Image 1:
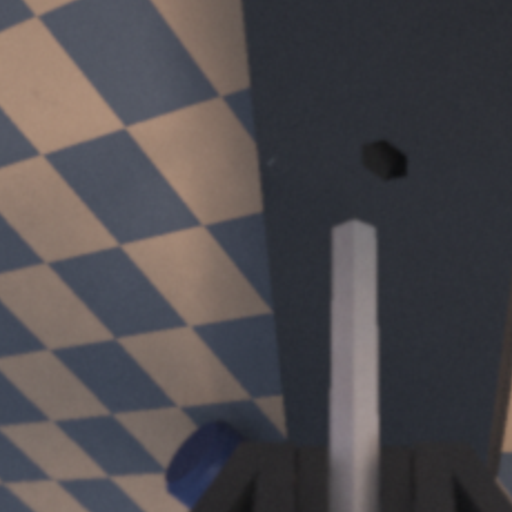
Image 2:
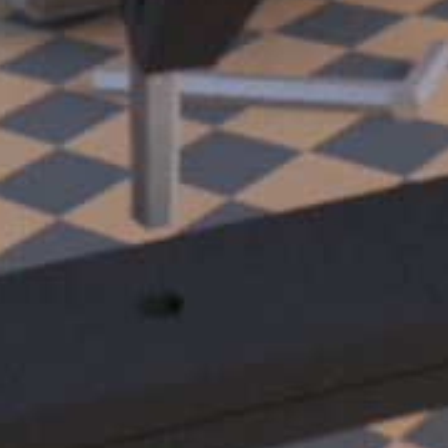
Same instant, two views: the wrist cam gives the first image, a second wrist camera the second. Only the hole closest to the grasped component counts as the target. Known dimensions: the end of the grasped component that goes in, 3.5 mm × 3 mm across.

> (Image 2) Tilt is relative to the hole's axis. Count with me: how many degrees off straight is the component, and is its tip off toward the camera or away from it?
20 degrees, away from the camera.

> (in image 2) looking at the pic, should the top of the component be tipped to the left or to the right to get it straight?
left

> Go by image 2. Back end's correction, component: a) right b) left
b
